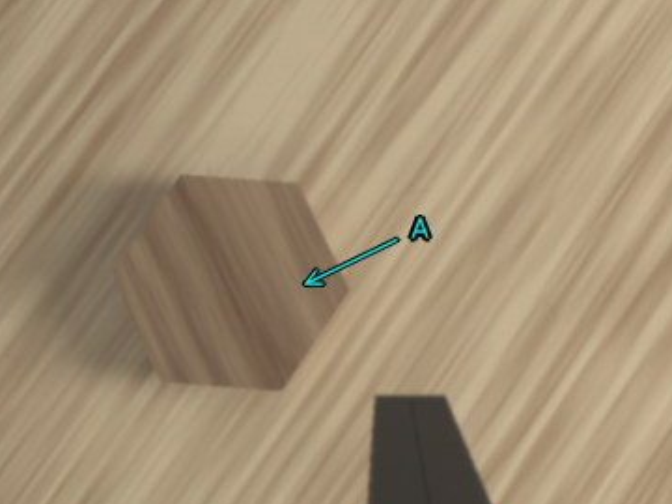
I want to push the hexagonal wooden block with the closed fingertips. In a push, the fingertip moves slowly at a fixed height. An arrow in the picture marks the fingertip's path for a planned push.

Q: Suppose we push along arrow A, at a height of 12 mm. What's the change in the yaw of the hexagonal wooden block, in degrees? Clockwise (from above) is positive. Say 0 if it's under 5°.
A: 13
